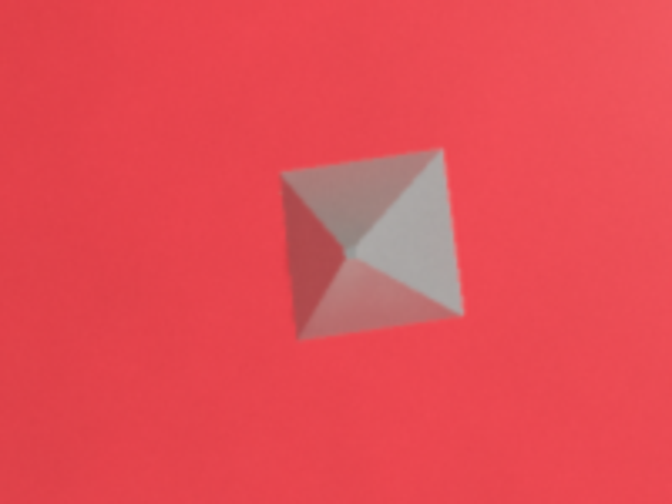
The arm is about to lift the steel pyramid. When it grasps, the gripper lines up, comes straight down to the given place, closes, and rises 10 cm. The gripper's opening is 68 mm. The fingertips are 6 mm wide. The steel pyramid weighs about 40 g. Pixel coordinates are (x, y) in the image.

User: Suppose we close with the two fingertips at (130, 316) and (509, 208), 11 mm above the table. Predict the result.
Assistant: It slips out of the fingers as they lift.
